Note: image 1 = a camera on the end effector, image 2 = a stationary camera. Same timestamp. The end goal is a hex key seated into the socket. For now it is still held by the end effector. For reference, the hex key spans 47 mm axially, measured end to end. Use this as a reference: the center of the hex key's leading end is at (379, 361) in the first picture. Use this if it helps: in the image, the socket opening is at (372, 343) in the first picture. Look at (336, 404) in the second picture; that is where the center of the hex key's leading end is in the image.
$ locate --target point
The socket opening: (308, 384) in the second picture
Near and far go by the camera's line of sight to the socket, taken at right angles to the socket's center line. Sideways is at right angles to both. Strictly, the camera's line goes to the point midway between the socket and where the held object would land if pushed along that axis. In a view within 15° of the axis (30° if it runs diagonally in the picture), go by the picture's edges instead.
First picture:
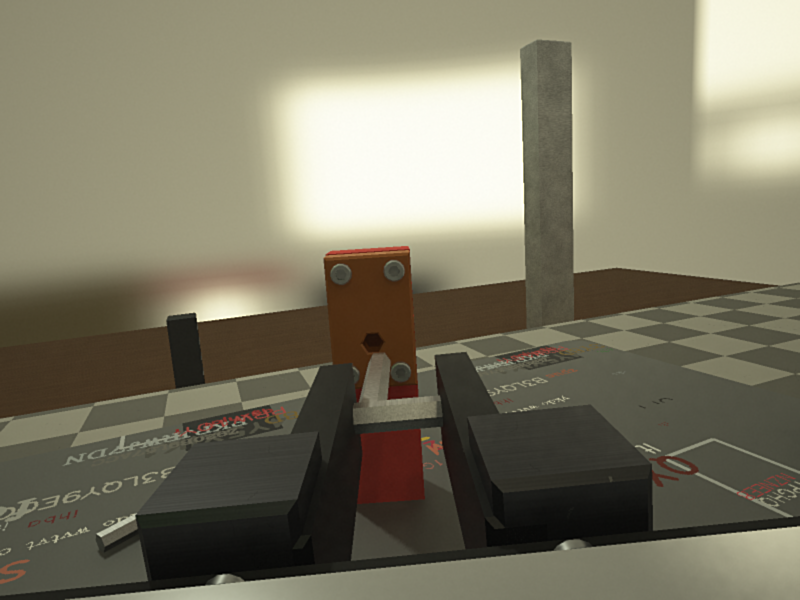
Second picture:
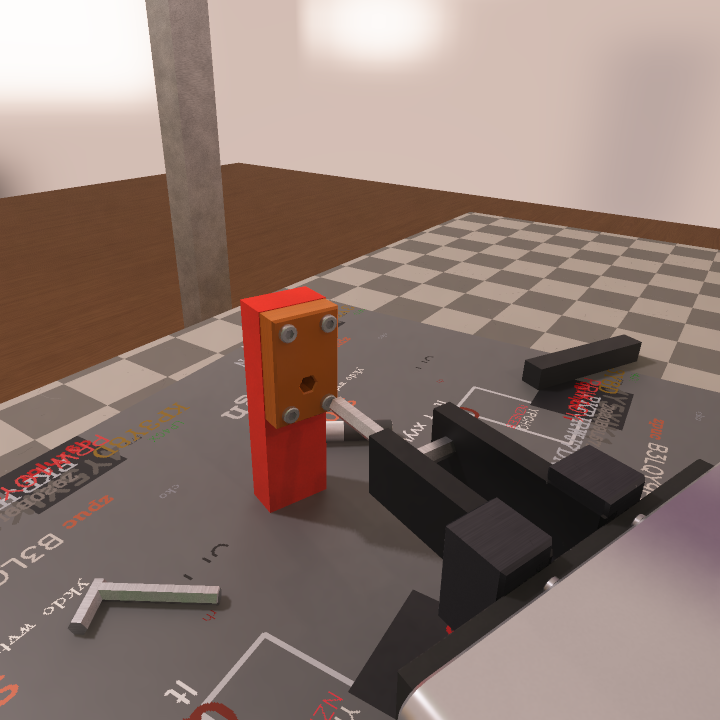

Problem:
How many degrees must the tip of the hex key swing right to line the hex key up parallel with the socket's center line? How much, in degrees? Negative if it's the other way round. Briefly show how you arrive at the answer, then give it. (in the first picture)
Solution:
Tip at (379, 361)
30 mm back along its center line: (374, 395)
If it were straight, that would be at (377, 398)
The difference has a component of 3.7 px left
At about 4.11 px/mm, that's 3.7 / 4.11 = 0.9 mm
Its back end leans asin(0.9 / 30) = 2° that way, so its tip points right
=> -2
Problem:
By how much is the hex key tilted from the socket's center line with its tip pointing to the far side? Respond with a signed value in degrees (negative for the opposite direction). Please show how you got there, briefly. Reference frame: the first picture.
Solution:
Tip at (379, 361)
30 mm back along its center line: (374, 395)
If it were straight, that would be at (377, 398)
The difference has a component of 2.5 px to the near side
At about 3.92 px/mm, that's 2.5 / 3.92 = 0.6 mm
Its back end leans asin(0.6 / 30) = 1° that way, so its tip points to the far side
=> +1
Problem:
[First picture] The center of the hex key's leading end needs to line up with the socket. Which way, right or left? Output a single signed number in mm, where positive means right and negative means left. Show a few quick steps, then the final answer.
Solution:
Tip at (379, 361), socket at (372, 343)
Gap along the axis ≈ 15.7 mm
Pushed straight in, it lands at (380, 347)
Its miss has a component of 8.0 px right
Scale that way ≈ 3.02 px/mm
Offset = 8.0 / 3.02 = 2.6 mm
=> -2.6
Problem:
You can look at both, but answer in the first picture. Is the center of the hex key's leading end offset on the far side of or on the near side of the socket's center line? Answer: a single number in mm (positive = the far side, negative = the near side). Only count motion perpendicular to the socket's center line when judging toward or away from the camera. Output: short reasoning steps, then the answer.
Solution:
The first picture: tip at (379, 361), socket at (372, 343)
The second picture: tip at (336, 404), socket at (308, 384)
Let g be the gap along the axis, d the offset away from the first picture's camera, and s the offset to the right in the first picture
s ≈ 2.7 mm
In the first picture it looks 5.2 mm out along the axis: 0.26 g + 0.97 d - 0.03 s = 5.2
In the second picture it looks 12.5 mm out along the axis: 0.66 g + 0.46 d + 0.59 s = 12.5
Solving: g = 15.7 mm, d = 1.2 mm
=> +1.2
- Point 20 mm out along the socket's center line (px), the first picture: (370, 361)
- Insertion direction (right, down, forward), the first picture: [-0.02, -0.16, 0.99]
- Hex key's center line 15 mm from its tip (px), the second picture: (359, 422)
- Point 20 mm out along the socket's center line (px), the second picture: (337, 407)
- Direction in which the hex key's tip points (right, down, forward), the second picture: [-0.56, -0.36, 0.74]
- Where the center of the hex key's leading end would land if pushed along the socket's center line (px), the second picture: (313, 386)
